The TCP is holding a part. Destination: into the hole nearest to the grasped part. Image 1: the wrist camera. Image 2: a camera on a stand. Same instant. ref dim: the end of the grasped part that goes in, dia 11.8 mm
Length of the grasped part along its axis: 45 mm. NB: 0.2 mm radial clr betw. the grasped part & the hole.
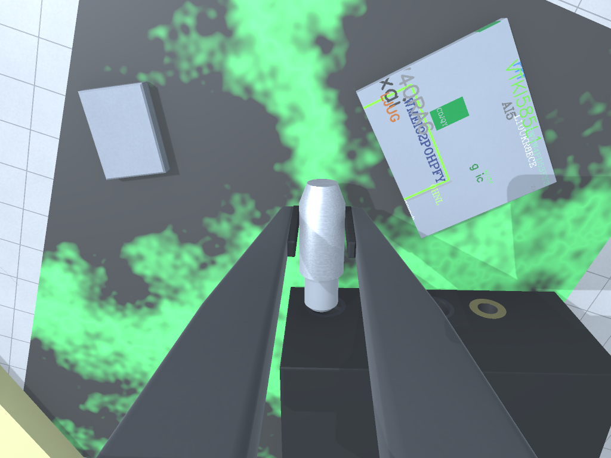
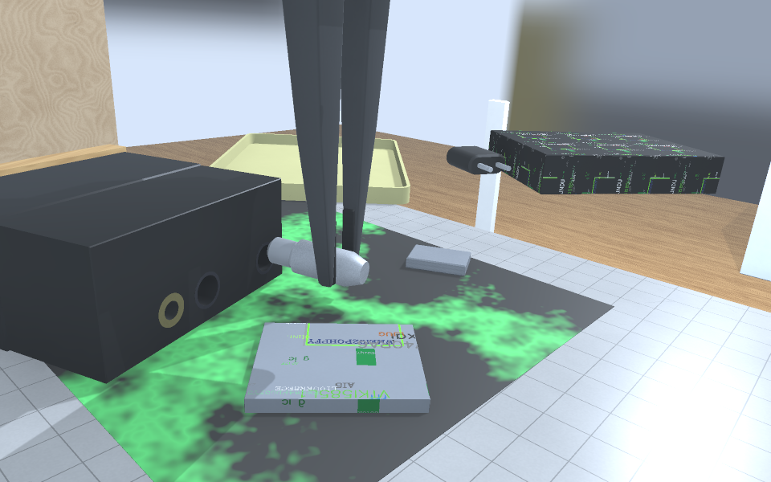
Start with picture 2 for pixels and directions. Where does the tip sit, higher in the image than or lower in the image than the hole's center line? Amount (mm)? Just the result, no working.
Higher, 4.5 mm
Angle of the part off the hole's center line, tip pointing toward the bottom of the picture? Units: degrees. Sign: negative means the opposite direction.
-2
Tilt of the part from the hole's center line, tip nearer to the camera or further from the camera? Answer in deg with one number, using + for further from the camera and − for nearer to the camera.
-1
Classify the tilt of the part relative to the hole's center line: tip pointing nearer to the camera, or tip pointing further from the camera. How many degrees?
Nearer, 1°
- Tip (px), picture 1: (321, 305)
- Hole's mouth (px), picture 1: (325, 305)
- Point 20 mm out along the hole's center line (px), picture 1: (326, 257)
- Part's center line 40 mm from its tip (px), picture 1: (322, 198)
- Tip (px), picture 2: (272, 249)
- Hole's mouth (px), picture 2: (265, 258)
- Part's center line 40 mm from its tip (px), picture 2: (352, 270)
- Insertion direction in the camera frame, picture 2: [-0.92, -0.18, 0.35]
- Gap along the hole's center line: 2.5 mm
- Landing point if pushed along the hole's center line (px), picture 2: (267, 248)
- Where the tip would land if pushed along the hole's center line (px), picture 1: (321, 311)
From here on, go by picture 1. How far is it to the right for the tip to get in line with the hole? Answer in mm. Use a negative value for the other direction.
1.6
